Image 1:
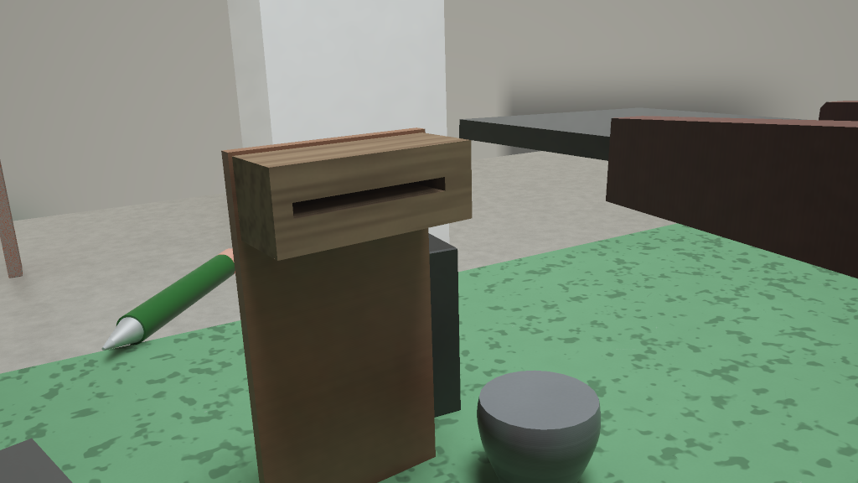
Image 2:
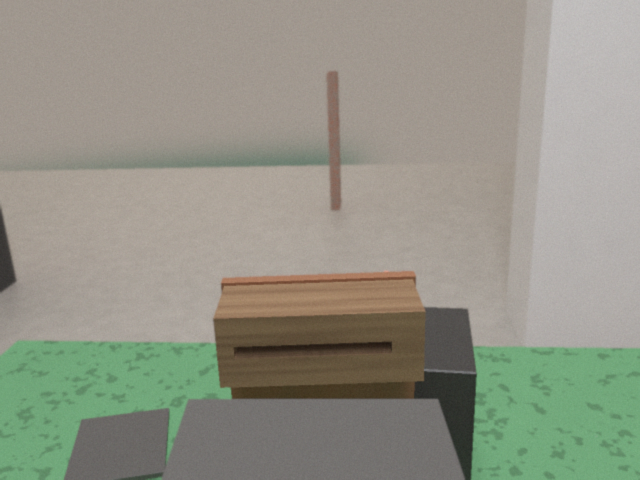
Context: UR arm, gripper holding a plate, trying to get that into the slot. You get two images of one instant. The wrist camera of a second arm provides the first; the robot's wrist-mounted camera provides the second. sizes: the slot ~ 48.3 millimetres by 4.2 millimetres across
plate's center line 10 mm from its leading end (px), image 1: (598, 125)
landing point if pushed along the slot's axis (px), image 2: (313, 273)
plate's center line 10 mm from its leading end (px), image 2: (313, 438)
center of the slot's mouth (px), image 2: (312, 350)
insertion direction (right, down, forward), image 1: [-0.58, -0.21, 0.78]
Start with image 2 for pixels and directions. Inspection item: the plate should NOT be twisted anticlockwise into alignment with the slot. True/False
False
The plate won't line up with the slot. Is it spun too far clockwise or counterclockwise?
It's spun 2° too far clockwise.
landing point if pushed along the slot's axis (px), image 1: (372, 102)
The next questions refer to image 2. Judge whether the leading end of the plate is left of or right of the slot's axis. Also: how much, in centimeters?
0.01 cm right
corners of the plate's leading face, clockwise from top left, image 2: (188, 398), (437, 398), (436, 412), (189, 412)
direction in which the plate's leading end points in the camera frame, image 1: [-0.58, -0.21, 0.78]
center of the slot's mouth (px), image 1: (374, 196)
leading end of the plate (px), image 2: (313, 405)
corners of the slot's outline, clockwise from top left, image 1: (292, 202), (444, 176), (445, 191), (293, 219)
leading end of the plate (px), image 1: (557, 121)
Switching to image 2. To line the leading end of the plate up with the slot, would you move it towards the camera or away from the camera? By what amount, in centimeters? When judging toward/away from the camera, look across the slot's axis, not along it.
2.51 cm away
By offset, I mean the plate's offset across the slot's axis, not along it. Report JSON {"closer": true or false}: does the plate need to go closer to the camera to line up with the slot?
{"closer": false}
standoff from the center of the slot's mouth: 6.66 cm
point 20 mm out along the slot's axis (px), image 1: (416, 209)
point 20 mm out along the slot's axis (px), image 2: (312, 386)
